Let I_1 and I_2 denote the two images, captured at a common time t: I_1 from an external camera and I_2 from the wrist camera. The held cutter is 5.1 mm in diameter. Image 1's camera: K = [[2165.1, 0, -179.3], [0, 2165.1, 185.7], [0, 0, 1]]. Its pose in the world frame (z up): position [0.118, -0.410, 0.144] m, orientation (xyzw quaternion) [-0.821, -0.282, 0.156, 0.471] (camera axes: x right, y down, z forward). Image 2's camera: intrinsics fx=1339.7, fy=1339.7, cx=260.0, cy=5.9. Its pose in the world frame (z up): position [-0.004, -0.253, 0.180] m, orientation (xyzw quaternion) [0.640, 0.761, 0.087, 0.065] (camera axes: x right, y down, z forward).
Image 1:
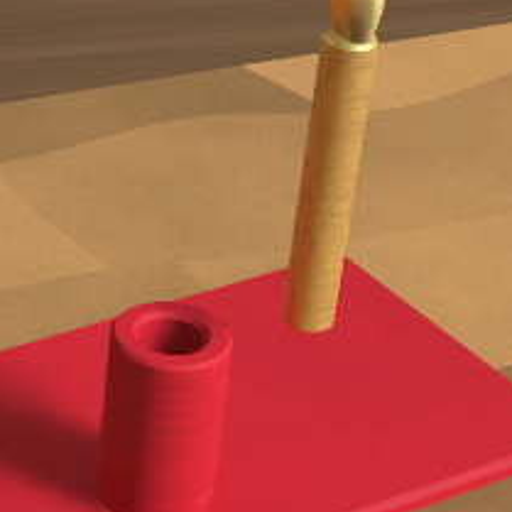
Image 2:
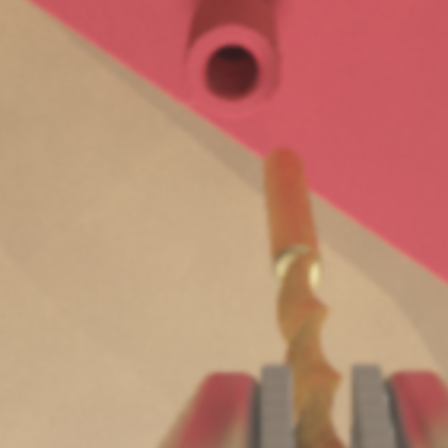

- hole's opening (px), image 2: (232, 70)
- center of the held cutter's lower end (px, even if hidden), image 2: (282, 166)
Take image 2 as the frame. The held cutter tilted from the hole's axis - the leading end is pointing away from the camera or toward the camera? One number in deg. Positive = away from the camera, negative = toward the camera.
0
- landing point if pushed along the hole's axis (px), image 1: (305, 334)
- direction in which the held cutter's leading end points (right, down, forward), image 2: [-0.03, -0.21, 0.98]
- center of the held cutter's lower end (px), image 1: (306, 322)
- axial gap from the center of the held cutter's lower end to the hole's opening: 1.4 mm
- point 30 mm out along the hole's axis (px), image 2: (230, 149)
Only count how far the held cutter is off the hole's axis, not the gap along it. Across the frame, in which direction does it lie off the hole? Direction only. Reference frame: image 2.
right
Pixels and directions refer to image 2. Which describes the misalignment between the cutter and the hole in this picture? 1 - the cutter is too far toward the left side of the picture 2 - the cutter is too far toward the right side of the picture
2
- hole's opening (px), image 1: (171, 332)
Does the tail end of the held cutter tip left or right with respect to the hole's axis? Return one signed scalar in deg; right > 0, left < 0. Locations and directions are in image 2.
1
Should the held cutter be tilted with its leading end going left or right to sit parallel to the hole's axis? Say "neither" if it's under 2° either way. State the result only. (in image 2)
neither
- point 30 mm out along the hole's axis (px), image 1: (201, 63)
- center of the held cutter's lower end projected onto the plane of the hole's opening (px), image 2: (282, 162)
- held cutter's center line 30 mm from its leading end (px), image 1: (348, 48)
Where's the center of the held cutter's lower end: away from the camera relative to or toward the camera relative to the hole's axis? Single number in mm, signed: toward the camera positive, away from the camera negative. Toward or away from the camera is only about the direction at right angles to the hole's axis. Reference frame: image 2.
-12.0
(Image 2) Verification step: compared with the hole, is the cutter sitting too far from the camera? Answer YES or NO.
YES
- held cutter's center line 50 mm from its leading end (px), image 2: (310, 358)
